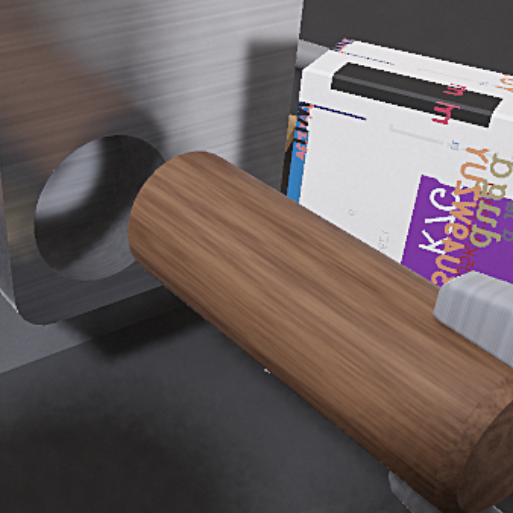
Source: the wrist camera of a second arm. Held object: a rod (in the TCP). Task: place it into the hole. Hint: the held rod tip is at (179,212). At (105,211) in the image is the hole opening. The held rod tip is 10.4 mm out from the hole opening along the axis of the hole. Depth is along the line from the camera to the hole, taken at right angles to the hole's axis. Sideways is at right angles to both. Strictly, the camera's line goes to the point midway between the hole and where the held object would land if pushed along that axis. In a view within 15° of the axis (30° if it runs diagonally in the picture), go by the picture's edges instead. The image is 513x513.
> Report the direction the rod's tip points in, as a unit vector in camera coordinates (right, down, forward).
[-0.56, -0.51, 0.65]

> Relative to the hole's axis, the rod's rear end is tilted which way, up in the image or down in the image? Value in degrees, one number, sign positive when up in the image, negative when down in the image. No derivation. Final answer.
+2.0

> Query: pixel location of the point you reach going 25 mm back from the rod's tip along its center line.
(259,268)

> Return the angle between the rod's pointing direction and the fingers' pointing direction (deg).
4.3 deg

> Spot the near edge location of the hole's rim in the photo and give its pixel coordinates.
(54,171)

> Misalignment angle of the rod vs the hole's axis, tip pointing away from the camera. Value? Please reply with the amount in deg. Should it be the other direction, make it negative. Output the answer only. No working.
+2.3

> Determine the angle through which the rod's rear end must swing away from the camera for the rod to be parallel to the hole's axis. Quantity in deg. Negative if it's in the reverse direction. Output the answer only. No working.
+2.3

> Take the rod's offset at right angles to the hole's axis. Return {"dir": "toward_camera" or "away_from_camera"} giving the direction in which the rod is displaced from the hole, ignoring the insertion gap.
{"dir": "away_from_camera"}

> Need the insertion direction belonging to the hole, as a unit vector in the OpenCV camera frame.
[-0.56, -0.55, 0.62]

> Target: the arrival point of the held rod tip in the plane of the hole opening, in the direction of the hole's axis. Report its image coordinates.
(150,189)
